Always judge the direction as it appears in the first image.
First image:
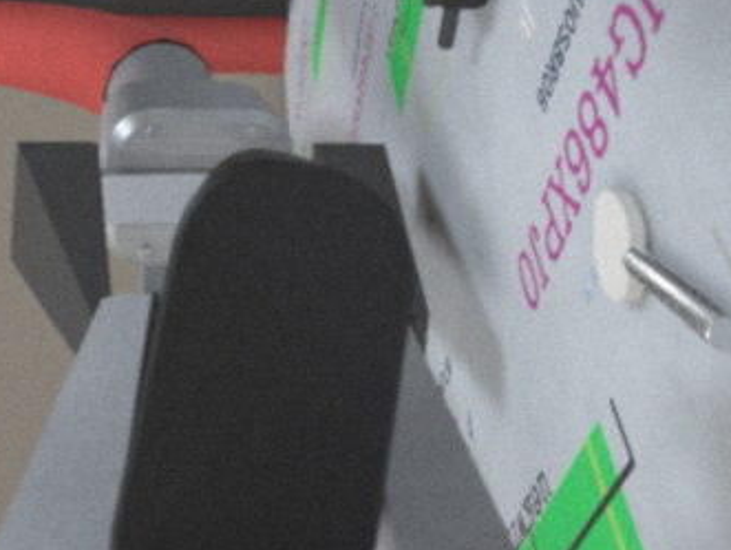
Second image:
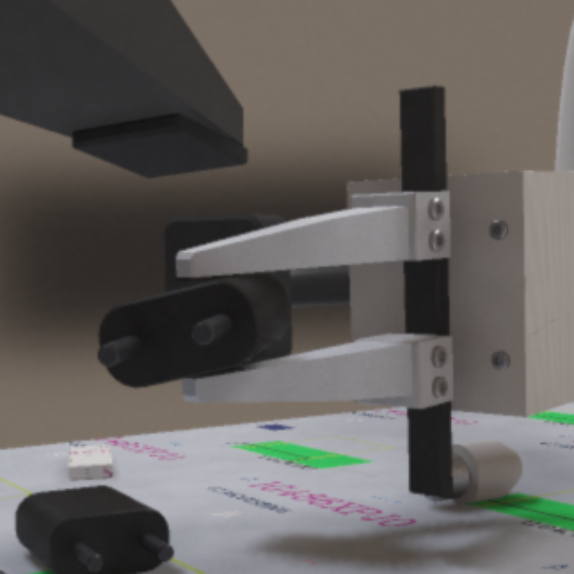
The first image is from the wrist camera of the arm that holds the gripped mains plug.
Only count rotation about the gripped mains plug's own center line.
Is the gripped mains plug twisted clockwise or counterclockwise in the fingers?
Clockwise

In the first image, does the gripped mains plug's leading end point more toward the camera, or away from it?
Away
